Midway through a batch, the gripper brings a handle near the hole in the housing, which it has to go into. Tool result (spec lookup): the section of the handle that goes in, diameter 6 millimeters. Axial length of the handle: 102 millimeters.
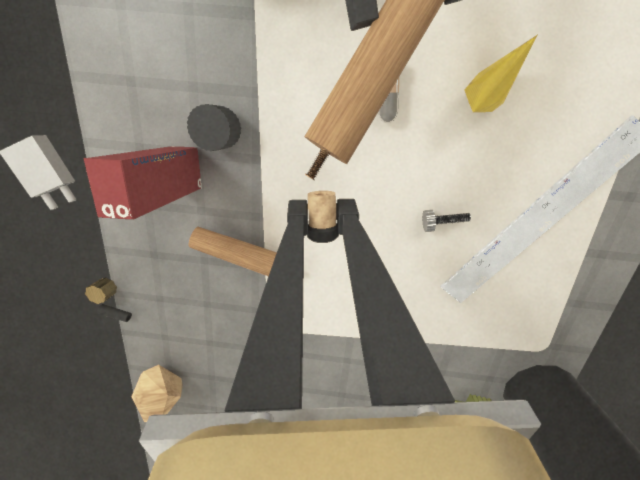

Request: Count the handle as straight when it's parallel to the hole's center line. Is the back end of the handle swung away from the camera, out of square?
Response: Yes

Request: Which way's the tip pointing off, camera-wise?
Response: Toward the camera.

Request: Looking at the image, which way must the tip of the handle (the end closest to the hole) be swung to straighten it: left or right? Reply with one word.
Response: right

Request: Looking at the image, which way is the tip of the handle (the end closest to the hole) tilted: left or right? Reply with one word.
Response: left

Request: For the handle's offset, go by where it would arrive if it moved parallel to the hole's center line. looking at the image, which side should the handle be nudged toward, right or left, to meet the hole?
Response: right

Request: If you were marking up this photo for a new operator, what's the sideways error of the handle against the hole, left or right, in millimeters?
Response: Left, 5.5 mm

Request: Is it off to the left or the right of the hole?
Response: left
